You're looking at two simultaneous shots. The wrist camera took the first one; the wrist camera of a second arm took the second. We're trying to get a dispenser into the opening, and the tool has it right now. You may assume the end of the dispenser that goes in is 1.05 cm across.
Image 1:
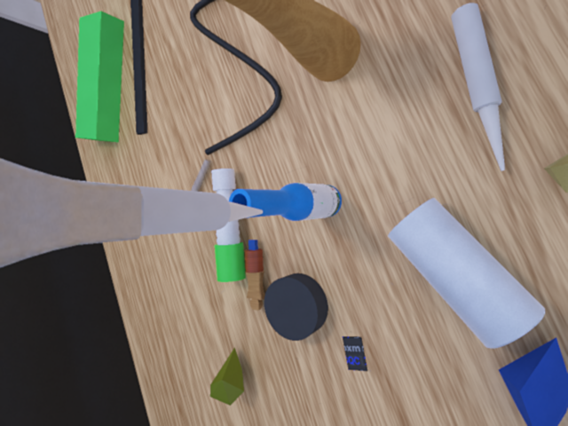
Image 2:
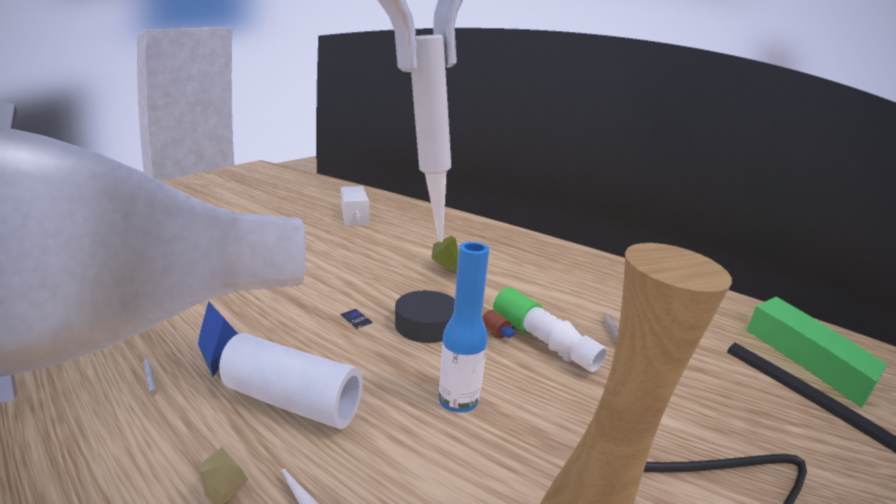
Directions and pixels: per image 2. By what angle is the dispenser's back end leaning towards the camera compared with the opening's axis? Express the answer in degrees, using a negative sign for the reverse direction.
8
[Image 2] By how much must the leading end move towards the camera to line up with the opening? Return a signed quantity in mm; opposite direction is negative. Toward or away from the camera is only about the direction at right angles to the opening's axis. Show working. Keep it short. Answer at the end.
Image 2: leading end at (440, 240), opening at (474, 247)
Image 1: leading end at (260, 211), opening at (239, 203)
Let g be the gap along the axis, d the offset away from image 2's camera, and s the offset to the right in image 2
s ≈ -17.8 mm
In image 2 it looks 1.7 mm out along the axis: 0.93 g + 0.37 d + 0.02 s = 1.7
In image 1 it looks 4.5 mm across the axis (down is positive): 0.81 d - 0.58 s = 4.5
Solving: g = 5.1 mm, d = -7.2 mm
So: -7.2
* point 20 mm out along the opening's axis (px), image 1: (213, 204)
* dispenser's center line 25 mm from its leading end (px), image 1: (234, 211)
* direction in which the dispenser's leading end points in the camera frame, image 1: [0.40, 0.00, 0.91]
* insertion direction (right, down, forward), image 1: [0.56, -0.04, 0.83]
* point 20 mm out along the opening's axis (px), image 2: (477, 211)
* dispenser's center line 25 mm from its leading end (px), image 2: (437, 196)
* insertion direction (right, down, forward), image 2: [-0.07, 0.92, 0.39]
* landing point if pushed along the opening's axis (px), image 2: (440, 249)
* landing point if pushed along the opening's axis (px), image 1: (266, 211)
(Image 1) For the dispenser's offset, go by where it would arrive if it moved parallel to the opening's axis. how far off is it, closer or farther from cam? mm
closer, 18.5 mm
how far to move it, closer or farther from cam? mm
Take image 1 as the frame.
farther, 18.5 mm
